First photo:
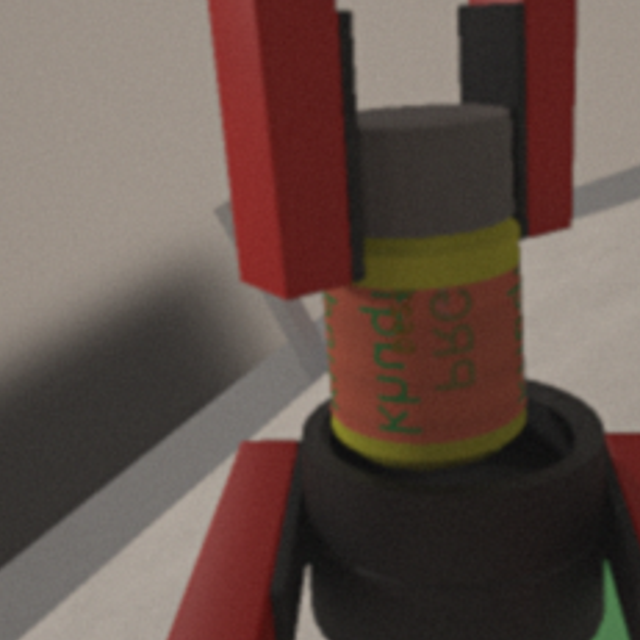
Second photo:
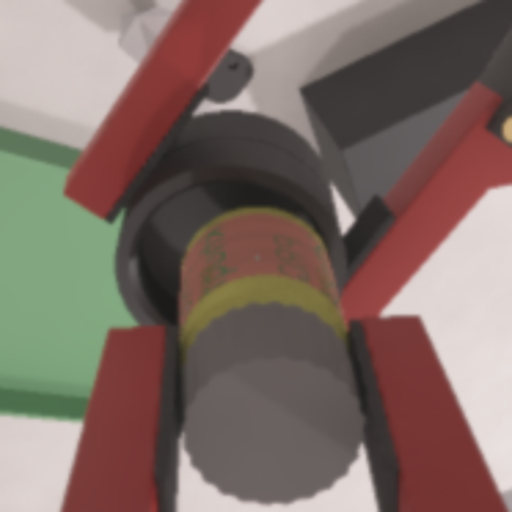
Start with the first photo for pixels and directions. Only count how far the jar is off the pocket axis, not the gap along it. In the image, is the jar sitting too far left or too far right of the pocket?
Left

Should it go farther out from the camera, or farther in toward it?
Farther out from the camera, 3.2 mm.

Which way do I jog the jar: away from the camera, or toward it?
away

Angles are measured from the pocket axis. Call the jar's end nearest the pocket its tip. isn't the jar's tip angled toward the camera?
no

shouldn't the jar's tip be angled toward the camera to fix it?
yes
